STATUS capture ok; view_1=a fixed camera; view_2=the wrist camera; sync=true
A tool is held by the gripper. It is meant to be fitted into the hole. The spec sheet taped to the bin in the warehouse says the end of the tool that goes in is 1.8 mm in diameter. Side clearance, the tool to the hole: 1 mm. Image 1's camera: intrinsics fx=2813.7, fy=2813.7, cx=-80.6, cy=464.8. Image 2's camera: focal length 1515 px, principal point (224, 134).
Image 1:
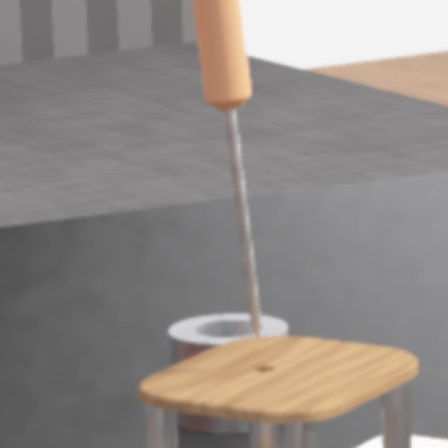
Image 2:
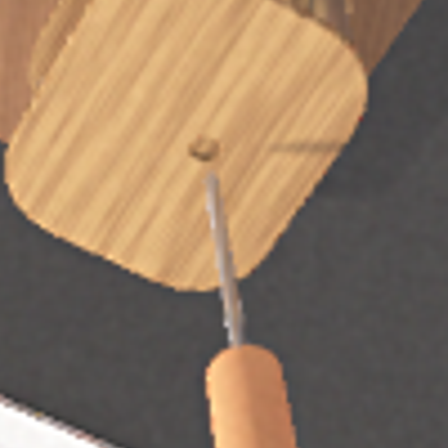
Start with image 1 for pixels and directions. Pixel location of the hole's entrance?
(262, 368)

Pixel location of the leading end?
(258, 338)

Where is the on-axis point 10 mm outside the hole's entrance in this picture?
(260, 310)

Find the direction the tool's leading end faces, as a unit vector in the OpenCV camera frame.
[0.15, 0.95, 0.28]

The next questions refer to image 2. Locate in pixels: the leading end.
(210, 170)

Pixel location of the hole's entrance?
(205, 149)

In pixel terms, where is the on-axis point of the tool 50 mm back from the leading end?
(254, 437)

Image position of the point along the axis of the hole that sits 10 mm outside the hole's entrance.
(205, 190)

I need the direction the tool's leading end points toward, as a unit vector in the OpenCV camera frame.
[-0.09, -0.48, 0.87]

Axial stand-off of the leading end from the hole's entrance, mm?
5.1 mm

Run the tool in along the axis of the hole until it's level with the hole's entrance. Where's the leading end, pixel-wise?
(210, 150)

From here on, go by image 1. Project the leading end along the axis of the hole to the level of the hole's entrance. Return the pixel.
(258, 368)

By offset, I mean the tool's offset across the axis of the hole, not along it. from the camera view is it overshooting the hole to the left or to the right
to the left

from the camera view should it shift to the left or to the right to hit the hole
to the right

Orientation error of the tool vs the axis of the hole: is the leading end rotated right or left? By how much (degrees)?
Right, 5°

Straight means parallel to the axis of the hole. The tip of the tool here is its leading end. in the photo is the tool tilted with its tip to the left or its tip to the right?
right

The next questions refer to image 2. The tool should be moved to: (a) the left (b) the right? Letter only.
a
